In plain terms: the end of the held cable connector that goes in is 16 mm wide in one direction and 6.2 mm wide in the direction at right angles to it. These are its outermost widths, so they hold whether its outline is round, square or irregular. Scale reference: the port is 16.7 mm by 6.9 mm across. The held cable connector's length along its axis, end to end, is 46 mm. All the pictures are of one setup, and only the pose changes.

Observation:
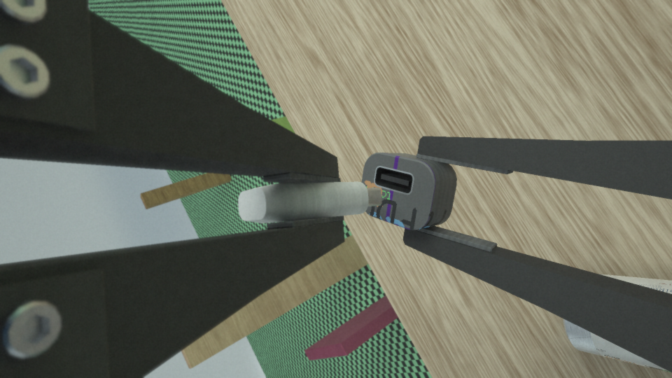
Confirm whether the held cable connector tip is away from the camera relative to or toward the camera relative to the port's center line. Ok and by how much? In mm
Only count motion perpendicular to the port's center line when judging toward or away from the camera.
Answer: Away, 4 mm
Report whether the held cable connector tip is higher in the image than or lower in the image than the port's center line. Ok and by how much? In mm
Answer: Lower, 6 mm
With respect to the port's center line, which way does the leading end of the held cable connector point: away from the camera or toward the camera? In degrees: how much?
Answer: Toward, 2.6°
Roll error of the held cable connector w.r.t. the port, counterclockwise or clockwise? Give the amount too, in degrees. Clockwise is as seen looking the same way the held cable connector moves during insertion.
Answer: Counterclockwise, 19.1°
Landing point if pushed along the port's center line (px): (385, 196)
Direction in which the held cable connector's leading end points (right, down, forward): [0.74, -0.03, 0.68]

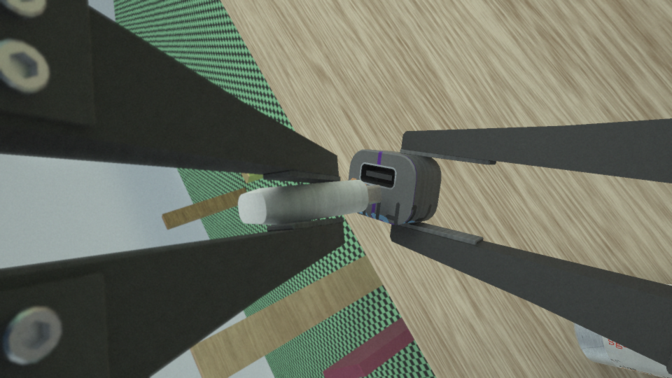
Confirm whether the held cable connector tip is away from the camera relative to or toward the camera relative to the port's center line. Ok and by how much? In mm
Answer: Toward, 1 mm
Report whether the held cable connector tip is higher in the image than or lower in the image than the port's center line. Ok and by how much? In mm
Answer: Lower, 7 mm
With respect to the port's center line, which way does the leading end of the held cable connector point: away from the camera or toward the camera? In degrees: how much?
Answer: 0.0°
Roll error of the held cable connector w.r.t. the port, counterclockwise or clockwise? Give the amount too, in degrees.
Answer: Counterclockwise, 13.3°
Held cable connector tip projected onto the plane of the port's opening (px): (379, 193)
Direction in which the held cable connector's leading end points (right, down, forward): [0.74, -0.08, 0.67]
